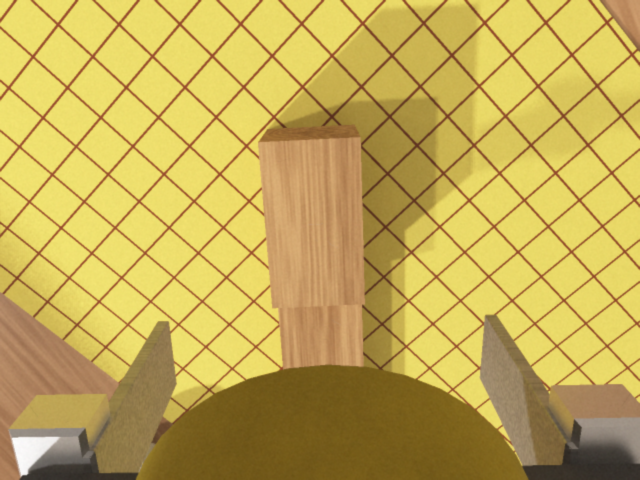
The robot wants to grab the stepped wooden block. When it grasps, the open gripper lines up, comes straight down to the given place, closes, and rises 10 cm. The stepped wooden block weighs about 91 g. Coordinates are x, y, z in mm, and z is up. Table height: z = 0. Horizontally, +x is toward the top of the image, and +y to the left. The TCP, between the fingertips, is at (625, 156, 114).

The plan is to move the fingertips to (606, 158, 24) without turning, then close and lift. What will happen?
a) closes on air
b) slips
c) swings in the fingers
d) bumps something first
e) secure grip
e

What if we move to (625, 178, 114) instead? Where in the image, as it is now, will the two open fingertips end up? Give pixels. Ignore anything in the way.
(90, 352) and (396, 345)

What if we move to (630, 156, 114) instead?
(172, 334) and (483, 328)
